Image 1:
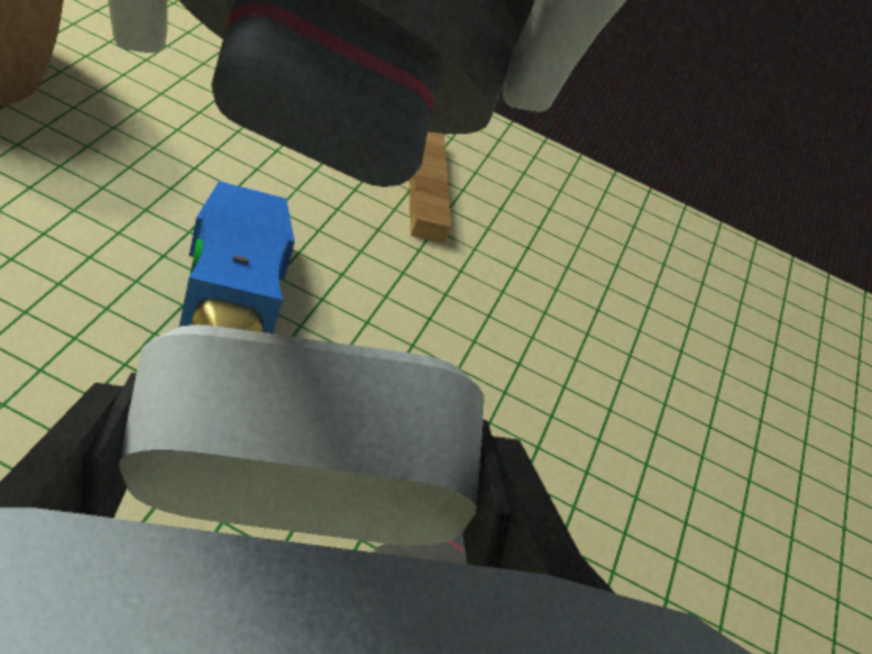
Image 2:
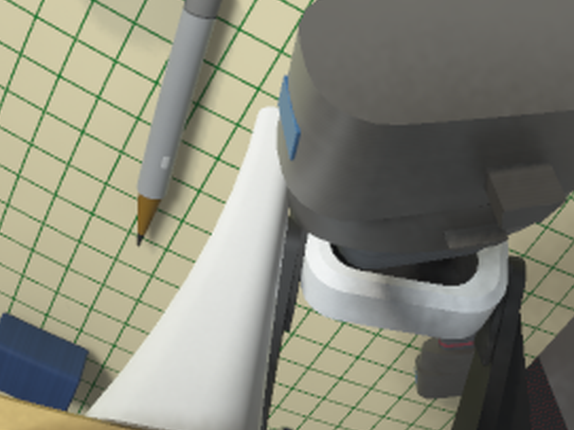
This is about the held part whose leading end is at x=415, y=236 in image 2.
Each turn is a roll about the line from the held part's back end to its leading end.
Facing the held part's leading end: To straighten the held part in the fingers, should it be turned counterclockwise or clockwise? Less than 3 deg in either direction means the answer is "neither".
Counterclockwise
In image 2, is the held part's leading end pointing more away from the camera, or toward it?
Away
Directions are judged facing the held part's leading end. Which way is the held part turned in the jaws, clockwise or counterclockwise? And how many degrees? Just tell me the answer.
Clockwise, 18 deg
